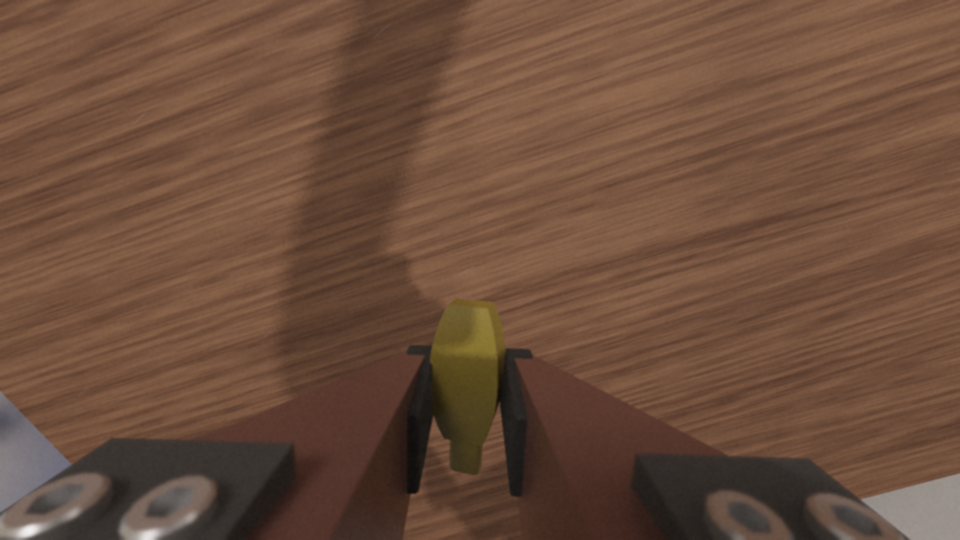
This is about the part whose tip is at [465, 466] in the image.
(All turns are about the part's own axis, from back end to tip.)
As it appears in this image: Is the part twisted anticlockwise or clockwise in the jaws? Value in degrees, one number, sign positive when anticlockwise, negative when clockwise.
-14
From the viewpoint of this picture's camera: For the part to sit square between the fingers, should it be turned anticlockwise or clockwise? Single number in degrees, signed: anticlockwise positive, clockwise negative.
14
